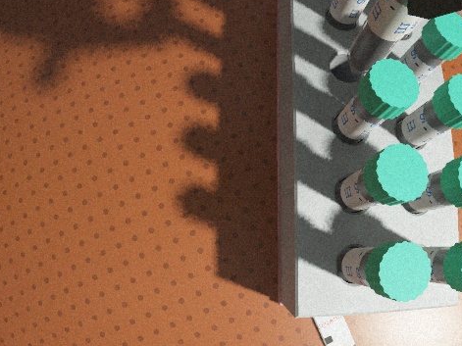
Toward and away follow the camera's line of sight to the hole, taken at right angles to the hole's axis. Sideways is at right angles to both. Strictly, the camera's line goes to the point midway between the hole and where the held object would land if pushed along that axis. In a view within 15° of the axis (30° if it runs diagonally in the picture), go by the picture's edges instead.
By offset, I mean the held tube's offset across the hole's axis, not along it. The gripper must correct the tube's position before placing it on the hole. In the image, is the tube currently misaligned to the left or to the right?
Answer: To the right
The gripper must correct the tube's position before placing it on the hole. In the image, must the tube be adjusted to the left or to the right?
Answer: To the left
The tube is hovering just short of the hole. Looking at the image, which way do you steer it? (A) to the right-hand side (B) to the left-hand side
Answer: B
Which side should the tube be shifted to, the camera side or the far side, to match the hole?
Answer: The far side, 1.4 mm.
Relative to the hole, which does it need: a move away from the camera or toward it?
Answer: away
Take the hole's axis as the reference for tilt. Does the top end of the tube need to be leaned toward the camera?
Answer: No
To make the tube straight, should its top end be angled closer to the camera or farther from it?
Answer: It should be angled farther from the camera.
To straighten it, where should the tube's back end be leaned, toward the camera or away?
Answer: It should be leaned away from the camera.
